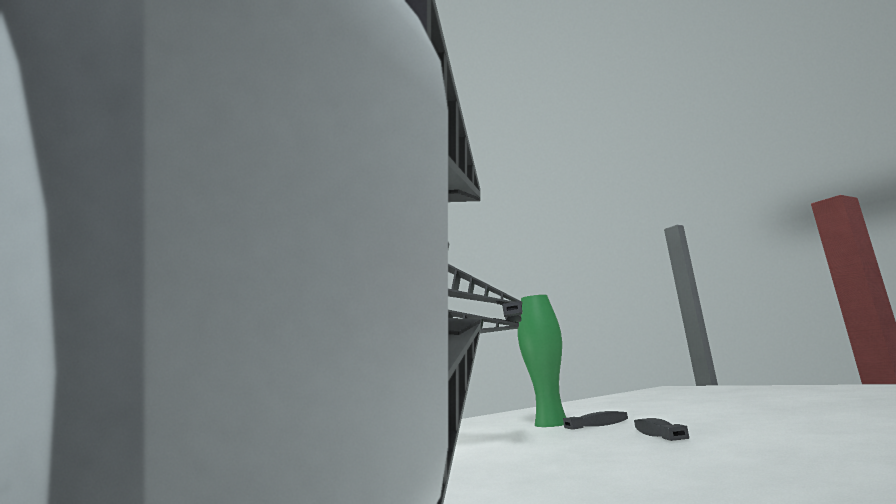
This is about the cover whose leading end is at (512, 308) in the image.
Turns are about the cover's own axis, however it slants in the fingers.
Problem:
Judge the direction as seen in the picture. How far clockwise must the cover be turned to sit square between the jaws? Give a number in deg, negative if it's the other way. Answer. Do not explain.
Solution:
19
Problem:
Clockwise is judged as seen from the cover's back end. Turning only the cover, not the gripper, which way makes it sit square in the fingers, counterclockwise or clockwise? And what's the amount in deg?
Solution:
Counterclockwise, 19 deg
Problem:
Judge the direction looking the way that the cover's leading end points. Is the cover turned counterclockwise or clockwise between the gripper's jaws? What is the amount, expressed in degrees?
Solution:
Clockwise, 19 deg
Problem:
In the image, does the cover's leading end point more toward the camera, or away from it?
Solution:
Toward
